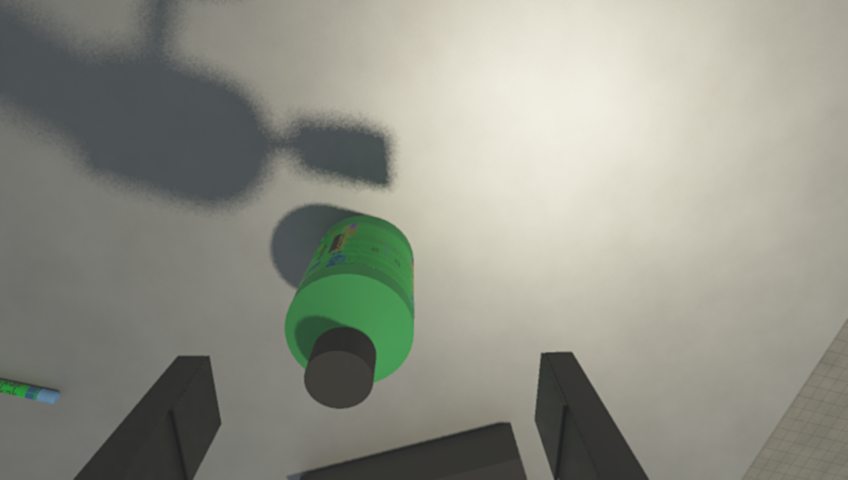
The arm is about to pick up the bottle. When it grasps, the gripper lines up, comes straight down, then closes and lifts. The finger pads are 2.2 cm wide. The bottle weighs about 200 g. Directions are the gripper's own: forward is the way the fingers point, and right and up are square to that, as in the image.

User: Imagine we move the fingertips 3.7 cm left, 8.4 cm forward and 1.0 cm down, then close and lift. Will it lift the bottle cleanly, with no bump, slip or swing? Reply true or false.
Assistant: false

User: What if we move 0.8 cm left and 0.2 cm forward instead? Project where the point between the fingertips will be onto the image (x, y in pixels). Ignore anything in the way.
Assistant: (348, 385)

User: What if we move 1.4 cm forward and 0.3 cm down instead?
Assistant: (381, 366)

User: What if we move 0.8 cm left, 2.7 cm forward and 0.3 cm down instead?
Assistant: (359, 342)

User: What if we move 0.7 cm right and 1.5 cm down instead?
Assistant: (403, 432)

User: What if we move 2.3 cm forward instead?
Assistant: (382, 341)

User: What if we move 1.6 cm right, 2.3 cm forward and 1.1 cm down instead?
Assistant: (433, 370)

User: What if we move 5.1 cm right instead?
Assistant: (569, 386)

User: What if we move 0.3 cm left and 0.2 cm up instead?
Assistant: (364, 383)
